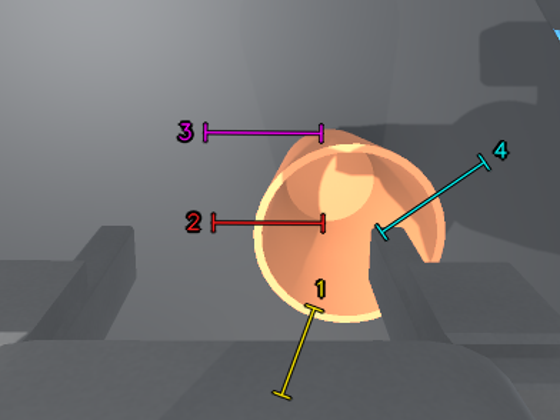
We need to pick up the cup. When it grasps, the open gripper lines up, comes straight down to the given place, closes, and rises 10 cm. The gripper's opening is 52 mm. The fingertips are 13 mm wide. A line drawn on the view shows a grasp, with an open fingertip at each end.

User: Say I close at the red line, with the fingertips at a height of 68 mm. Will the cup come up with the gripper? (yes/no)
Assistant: yes
